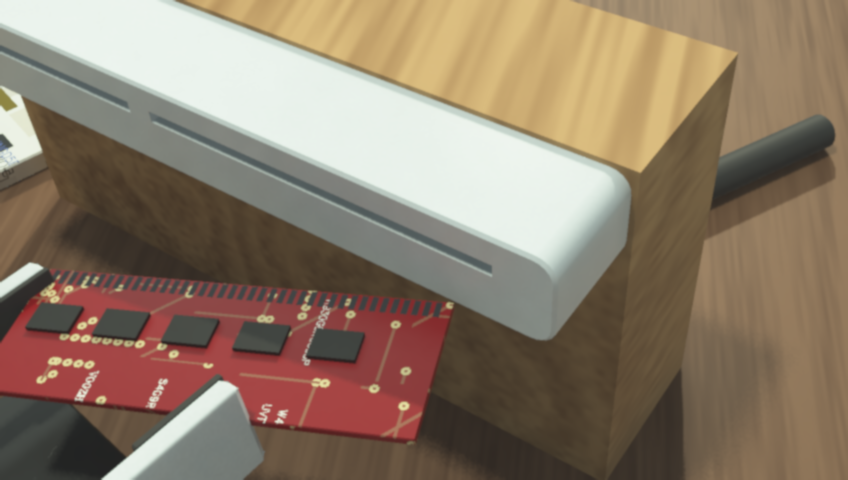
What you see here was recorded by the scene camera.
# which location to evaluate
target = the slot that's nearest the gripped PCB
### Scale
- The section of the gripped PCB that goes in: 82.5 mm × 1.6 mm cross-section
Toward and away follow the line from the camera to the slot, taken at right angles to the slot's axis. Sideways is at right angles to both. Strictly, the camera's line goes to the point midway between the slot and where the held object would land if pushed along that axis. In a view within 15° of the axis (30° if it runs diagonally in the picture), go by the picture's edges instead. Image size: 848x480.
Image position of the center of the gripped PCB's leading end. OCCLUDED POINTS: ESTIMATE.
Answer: (243, 287)
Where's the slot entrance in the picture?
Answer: (305, 187)
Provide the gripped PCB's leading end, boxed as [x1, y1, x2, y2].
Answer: [59, 268, 444, 307]
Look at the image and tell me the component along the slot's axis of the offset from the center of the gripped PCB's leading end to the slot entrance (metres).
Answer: 0.0179 m
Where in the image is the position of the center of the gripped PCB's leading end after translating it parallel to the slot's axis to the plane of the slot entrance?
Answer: (303, 231)
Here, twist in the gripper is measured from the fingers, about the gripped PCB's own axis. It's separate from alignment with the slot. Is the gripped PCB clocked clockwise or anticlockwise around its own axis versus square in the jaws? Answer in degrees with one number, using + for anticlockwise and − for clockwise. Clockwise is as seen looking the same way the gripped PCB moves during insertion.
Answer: -5
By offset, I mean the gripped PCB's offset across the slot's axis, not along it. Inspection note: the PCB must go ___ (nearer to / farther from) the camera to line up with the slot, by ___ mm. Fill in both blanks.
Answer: Nearer to, 12.2 mm
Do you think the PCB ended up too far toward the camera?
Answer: No
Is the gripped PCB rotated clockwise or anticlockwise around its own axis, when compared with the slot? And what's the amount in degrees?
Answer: Anticlockwise, 4 degrees
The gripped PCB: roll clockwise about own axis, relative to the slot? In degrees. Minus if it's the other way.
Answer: -4
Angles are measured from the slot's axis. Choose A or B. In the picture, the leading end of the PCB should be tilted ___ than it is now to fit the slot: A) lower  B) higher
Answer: A
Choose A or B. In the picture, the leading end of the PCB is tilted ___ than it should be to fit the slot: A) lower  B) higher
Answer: B
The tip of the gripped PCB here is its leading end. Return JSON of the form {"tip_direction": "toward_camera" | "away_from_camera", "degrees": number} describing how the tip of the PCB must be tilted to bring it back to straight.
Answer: {"tip_direction": "toward_camera", "degrees": 15}
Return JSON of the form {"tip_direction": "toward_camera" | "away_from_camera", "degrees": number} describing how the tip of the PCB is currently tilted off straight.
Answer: {"tip_direction": "away_from_camera", "degrees": 15}
